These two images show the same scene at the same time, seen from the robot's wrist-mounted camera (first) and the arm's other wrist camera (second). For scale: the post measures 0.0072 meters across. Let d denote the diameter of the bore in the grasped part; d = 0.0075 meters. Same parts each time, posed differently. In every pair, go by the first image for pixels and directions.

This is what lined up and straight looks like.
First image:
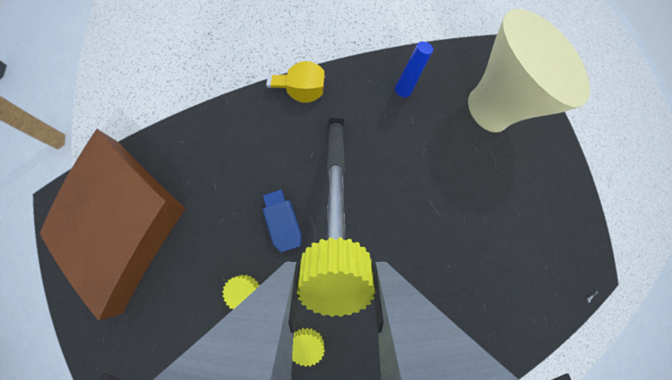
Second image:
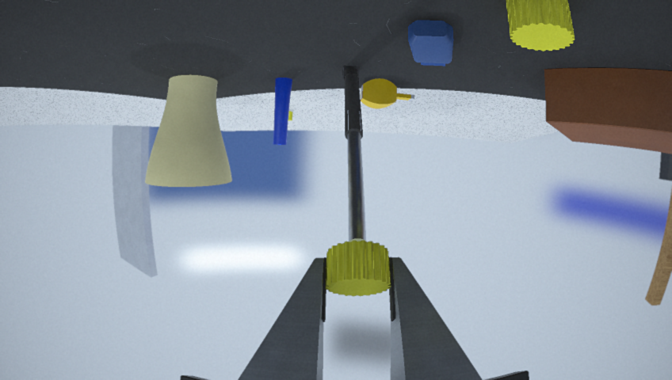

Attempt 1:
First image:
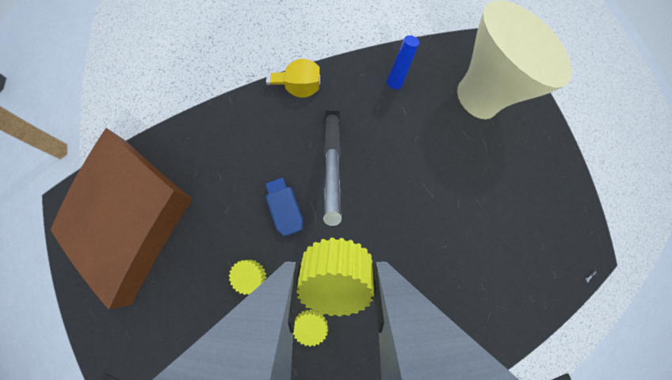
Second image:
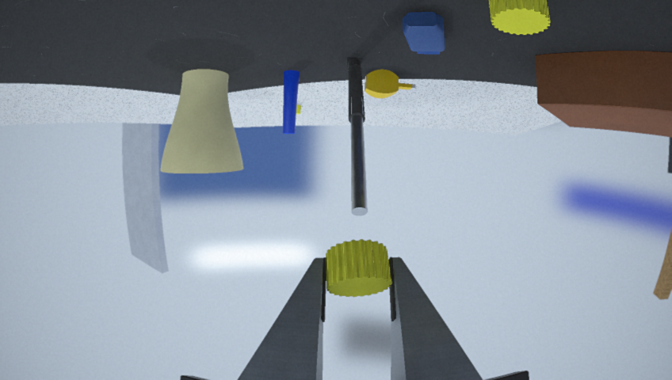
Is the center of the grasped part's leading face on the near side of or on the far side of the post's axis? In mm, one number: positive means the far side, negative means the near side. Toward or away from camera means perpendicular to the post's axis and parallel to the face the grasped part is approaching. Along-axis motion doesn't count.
3.2
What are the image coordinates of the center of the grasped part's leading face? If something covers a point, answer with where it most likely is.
[337, 262]
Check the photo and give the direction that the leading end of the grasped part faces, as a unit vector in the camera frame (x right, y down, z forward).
[0.06, -0.56, 0.83]

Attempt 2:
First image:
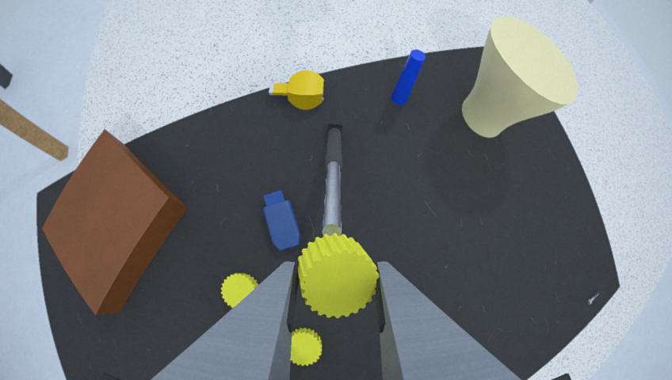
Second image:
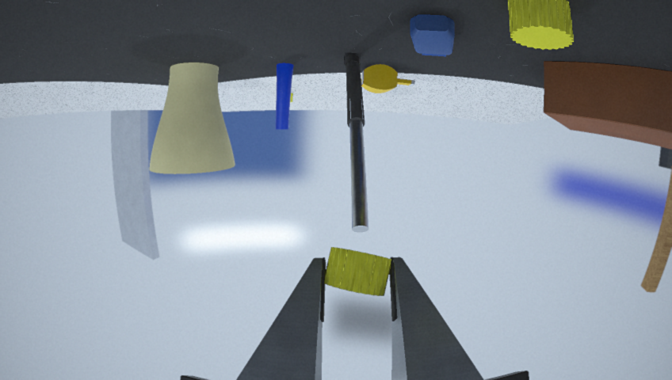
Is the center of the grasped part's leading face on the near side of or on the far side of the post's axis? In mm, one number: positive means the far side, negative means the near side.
5.2
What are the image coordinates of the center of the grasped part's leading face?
[331, 265]
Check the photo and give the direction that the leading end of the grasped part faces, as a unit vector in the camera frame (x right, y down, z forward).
[-0.21, -0.19, 0.96]
